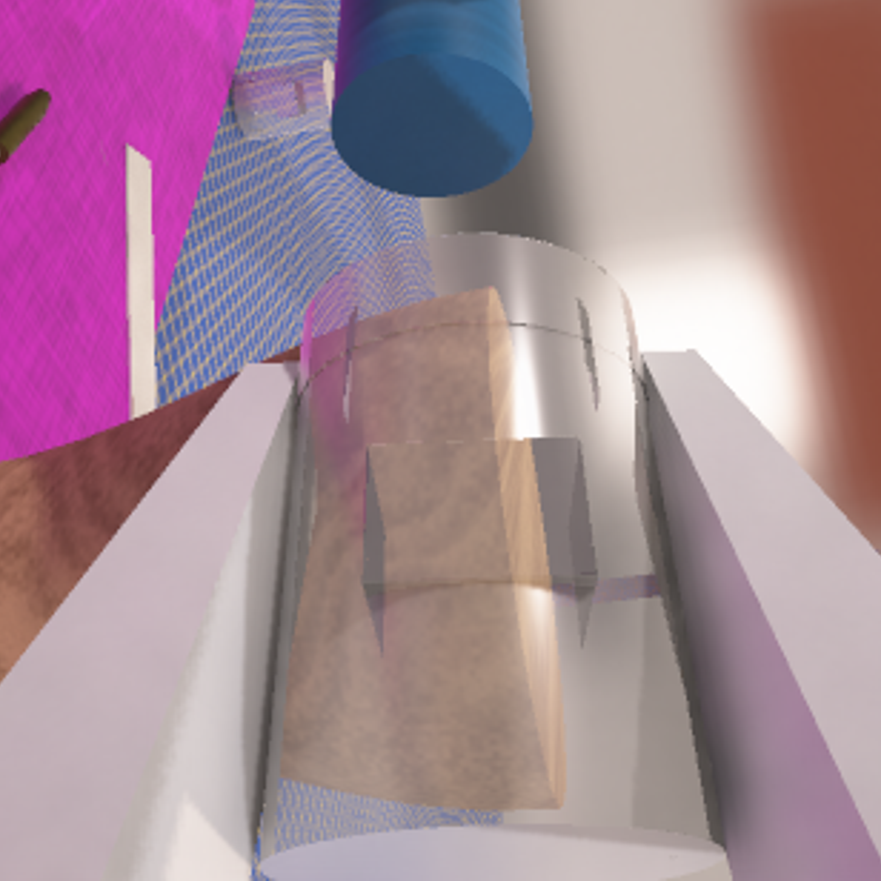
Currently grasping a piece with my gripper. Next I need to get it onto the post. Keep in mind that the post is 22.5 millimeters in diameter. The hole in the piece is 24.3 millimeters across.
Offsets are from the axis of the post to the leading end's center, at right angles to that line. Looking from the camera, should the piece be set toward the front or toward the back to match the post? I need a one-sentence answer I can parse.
It should be set toward the front.
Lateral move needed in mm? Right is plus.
-3.1 mm
